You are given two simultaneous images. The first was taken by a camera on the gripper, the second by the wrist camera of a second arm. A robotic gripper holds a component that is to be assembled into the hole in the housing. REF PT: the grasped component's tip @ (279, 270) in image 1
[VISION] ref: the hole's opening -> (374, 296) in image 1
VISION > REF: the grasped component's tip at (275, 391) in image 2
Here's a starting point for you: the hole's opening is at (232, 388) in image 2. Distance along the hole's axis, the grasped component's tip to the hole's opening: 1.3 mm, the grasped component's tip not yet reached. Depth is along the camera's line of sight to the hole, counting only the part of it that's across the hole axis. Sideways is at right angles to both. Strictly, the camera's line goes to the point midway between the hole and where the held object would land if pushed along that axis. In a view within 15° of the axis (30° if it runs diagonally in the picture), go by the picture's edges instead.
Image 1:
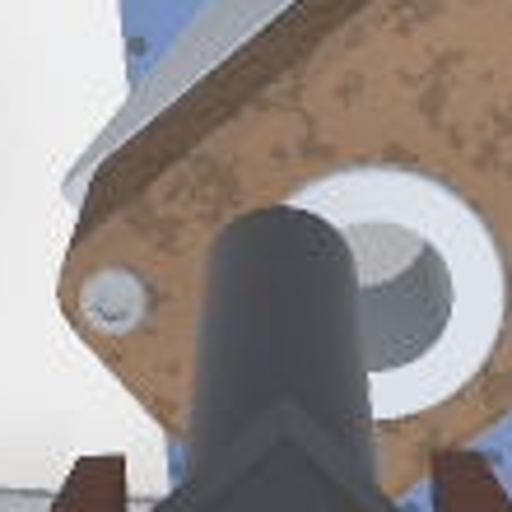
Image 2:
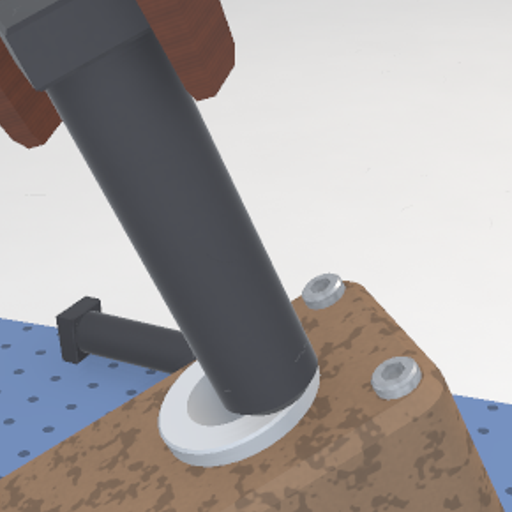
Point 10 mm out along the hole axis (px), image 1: (381, 336)
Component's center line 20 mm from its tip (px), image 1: (279, 367)
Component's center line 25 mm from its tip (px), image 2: (189, 226)
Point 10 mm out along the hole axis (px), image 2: (197, 333)
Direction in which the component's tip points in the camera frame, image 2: [0.38, 0.71, 0.59]
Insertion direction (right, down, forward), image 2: [0.41, 0.67, 0.62]
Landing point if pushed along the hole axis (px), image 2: (279, 398)
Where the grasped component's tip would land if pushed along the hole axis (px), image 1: (279, 266)

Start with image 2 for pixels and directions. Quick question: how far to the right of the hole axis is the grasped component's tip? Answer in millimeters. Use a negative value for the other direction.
4.6

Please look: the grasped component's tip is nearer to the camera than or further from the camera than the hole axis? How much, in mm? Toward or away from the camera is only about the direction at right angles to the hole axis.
7.5 mm nearer

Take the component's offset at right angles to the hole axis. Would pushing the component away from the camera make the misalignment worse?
No

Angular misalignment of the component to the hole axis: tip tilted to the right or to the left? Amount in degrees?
3 degrees left

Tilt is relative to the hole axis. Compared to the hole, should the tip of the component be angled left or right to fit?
Right.

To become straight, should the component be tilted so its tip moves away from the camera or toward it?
It should be tilted so its tip moves away from the camera.

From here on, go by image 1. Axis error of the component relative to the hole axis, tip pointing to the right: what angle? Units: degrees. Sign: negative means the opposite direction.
1
